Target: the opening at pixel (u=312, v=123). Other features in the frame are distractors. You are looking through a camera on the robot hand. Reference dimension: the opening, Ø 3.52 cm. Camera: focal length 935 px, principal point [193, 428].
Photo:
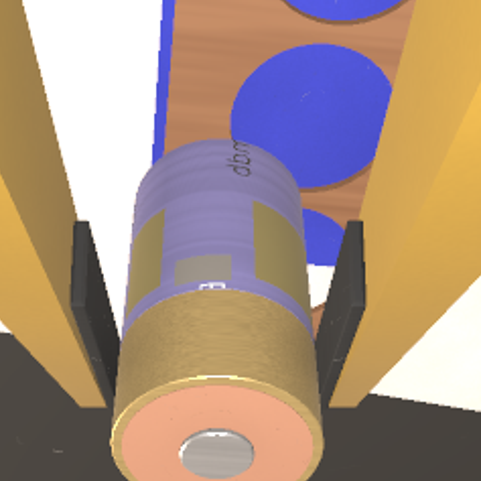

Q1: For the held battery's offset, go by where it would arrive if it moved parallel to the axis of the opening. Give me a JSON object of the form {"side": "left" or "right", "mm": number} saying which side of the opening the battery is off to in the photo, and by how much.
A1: {"side": "left", "mm": 20.3}
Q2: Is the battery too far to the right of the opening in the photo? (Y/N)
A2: N
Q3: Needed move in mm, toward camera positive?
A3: 1.7 mm
